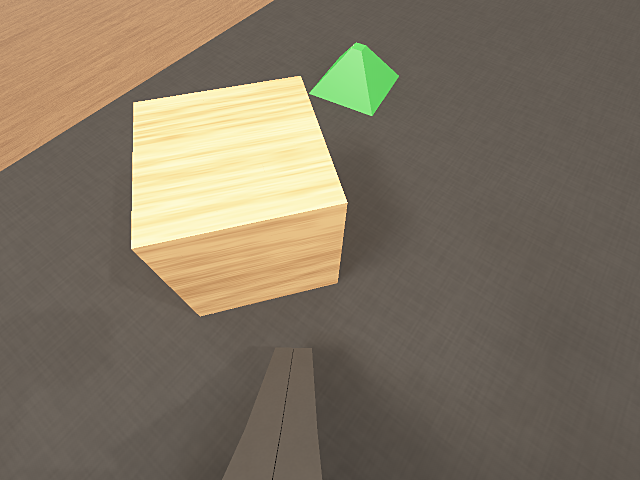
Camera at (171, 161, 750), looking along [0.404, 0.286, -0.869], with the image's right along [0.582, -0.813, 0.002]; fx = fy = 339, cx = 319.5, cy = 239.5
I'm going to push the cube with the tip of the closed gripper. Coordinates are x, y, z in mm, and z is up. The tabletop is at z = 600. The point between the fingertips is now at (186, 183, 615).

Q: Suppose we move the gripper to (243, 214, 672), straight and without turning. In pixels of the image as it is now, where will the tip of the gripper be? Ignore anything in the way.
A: (314, 122)

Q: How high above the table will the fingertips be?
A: 72 mm

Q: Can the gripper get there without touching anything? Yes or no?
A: No

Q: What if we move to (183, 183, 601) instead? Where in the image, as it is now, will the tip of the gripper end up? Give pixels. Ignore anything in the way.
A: (293, 369)
